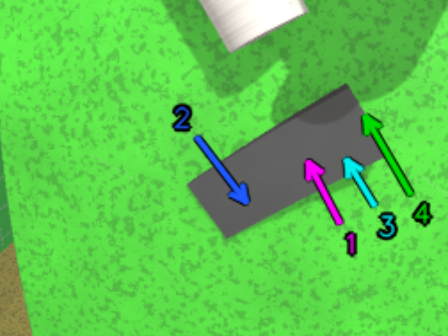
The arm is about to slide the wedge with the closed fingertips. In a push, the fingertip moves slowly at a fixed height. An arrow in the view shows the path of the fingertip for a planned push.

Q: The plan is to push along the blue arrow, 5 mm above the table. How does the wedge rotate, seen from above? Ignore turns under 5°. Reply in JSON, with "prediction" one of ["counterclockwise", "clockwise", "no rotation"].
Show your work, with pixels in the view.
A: The push goes from (197, 138) to (245, 201).
In the view, it goes mostly down.
The center of mass is at (303, 153).
The push's line passes left of the center of mass.
Pushing down, left of the center of mass, turns it counterclockwise.
Answer: {"prediction": "counterclockwise"}
